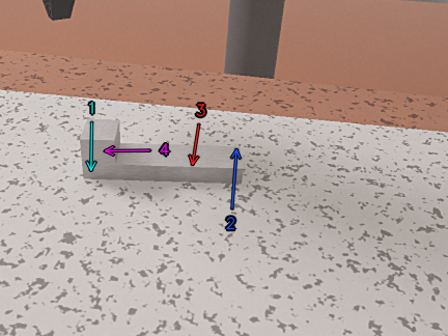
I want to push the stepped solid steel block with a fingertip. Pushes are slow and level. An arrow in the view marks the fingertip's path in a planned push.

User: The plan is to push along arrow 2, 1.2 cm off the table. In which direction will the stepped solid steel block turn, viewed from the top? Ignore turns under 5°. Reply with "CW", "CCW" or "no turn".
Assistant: CCW
